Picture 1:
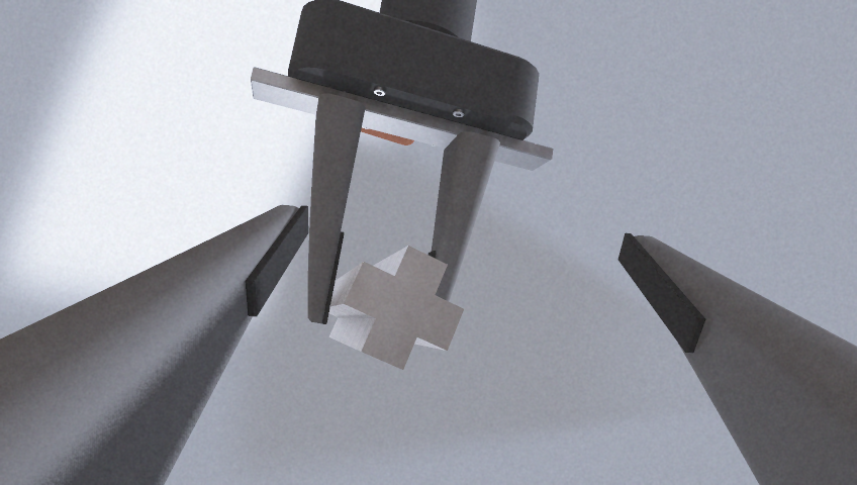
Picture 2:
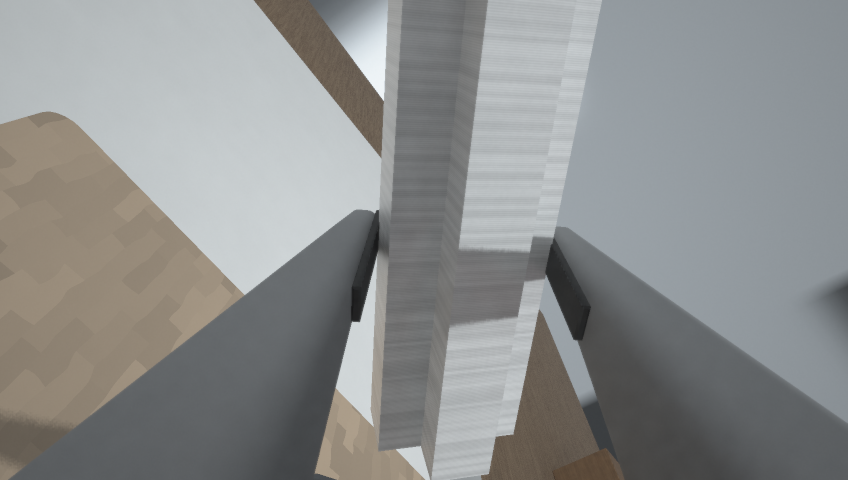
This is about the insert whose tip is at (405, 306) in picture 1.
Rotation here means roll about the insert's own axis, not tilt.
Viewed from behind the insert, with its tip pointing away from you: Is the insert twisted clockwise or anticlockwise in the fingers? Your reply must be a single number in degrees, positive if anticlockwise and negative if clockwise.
+14.6
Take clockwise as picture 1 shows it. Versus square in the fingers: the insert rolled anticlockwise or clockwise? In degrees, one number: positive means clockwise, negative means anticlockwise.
+14.6
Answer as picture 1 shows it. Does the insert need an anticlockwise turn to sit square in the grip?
yes
